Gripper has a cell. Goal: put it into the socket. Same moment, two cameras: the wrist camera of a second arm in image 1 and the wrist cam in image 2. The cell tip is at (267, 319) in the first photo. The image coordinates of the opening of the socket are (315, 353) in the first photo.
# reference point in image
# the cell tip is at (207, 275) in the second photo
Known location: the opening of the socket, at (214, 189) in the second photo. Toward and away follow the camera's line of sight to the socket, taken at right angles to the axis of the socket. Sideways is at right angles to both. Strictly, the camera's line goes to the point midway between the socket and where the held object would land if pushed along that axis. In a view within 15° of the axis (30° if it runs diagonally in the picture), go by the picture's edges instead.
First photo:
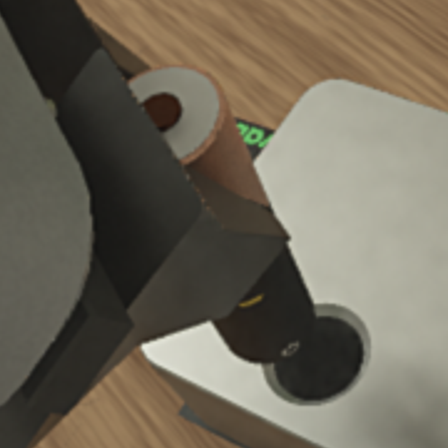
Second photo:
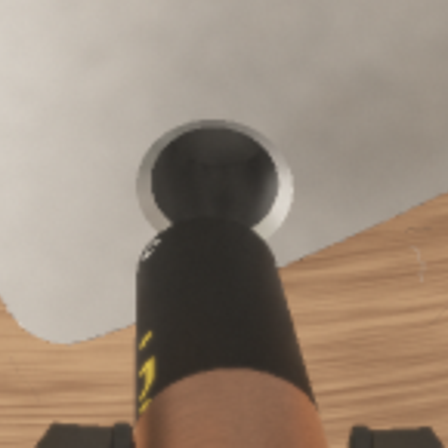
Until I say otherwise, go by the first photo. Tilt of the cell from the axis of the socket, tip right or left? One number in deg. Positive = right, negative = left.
-3

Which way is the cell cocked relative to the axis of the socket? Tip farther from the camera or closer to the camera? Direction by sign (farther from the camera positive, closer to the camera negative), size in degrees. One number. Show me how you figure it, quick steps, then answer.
Tip at (267, 319)
50 mm back along its center line: (190, 174)
If it were straight, that would be at (165, 162)
The difference has a component of 22.7 px closer to the camera
At about 4.91 px/mm, that's 22.7 / 4.91 = 4.6 mm
Its back end leans asin(4.6 / 50) = 5° that way, so its tip points farther from the camera
Final answer: 5
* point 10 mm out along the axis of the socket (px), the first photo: (301, 330)
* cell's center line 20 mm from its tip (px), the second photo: (217, 353)
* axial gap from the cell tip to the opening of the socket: 18.9 mm
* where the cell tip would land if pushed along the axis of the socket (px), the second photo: (212, 214)
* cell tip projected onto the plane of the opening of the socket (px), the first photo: (297, 364)
